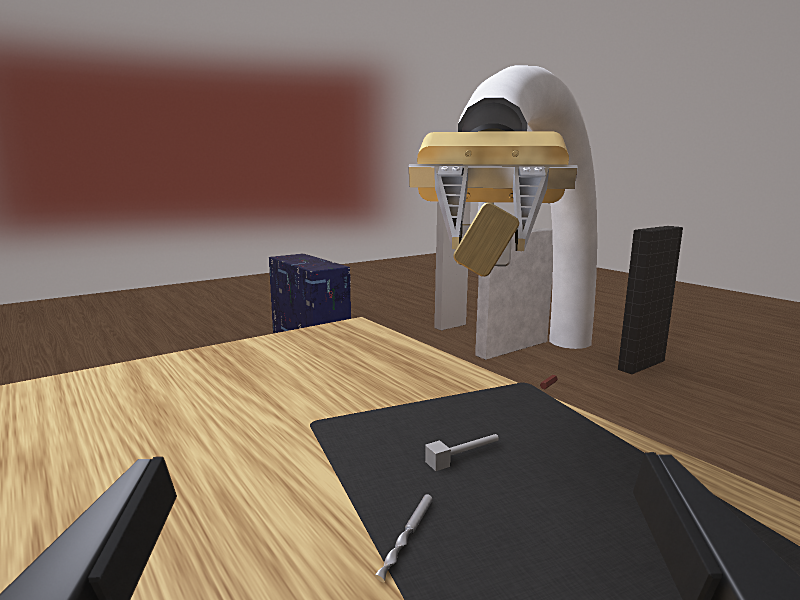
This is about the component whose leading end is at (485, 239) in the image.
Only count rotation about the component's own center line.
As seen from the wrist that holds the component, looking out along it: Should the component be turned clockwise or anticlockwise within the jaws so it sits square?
Clockwise
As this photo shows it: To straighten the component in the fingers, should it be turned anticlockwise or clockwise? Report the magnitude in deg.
29° anticlockwise
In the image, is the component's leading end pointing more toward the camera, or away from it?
Toward
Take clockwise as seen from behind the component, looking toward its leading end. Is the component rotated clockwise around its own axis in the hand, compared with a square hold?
No
